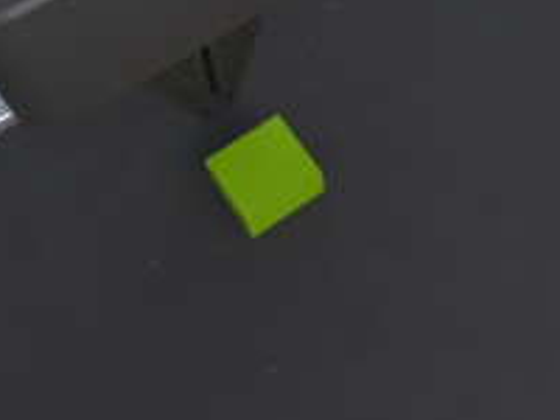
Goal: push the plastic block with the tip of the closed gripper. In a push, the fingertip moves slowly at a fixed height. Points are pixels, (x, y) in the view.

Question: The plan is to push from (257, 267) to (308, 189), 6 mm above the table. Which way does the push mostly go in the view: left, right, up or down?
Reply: up

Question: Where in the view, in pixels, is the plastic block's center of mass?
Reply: (265, 175)

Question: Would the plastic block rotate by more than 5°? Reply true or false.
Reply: true
